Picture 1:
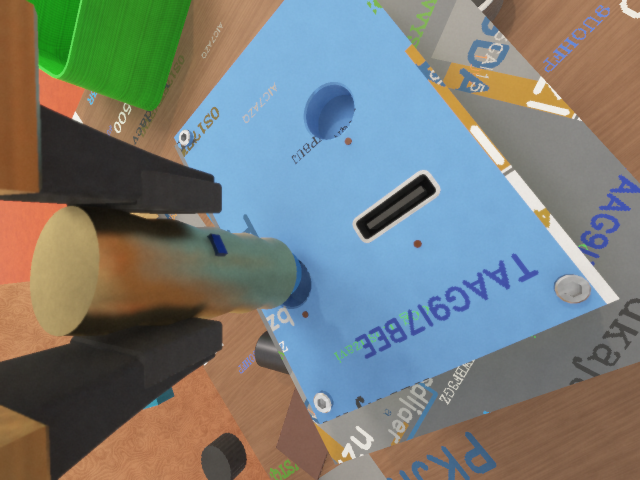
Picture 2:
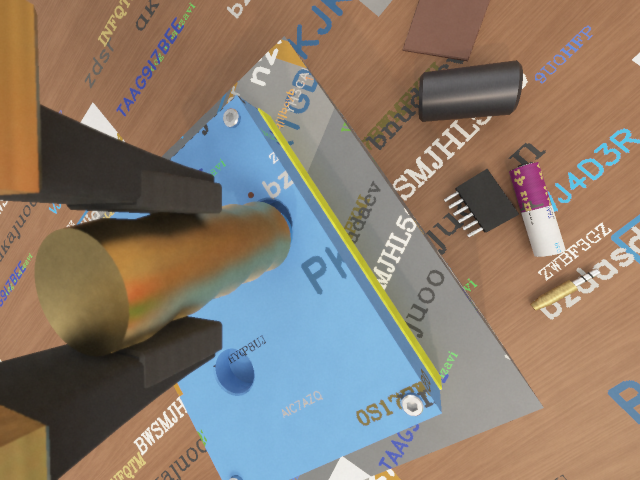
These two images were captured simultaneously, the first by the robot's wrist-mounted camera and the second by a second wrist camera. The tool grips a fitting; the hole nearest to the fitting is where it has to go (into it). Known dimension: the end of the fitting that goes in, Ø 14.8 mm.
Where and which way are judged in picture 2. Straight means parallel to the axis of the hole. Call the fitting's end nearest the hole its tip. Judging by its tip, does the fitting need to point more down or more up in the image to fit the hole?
down
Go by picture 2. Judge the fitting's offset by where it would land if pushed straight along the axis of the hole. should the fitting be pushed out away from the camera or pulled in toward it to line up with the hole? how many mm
pushed out away from the camera, 1.7 mm
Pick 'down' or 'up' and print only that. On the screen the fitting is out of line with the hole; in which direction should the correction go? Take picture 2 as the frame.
up
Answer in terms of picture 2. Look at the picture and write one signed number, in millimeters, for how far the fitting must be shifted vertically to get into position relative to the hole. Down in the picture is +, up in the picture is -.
-3.0 mm
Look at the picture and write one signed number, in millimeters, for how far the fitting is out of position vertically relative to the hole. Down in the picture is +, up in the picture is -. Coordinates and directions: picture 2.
+3.0 mm
